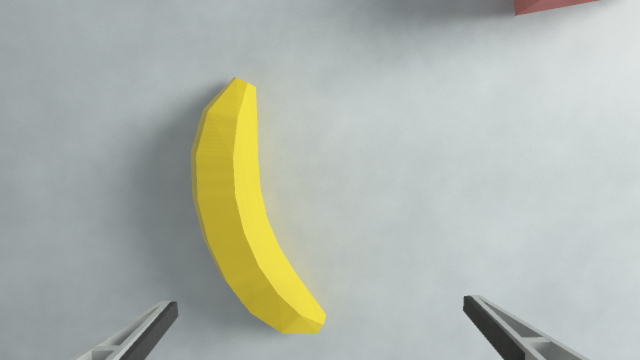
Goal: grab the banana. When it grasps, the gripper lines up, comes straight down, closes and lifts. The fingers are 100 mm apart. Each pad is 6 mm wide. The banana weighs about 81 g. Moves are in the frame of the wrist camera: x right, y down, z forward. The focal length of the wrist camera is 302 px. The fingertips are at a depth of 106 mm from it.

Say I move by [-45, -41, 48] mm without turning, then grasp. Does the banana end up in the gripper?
Yes.

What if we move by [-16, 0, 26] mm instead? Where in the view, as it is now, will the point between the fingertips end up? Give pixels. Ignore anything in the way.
[285, 281]

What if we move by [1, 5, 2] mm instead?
[324, 318]

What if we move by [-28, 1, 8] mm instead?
[246, 299]

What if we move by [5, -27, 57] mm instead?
[329, 211]

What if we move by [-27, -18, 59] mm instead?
[271, 228]

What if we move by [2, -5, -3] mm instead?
[326, 295]

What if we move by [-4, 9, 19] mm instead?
[310, 307]
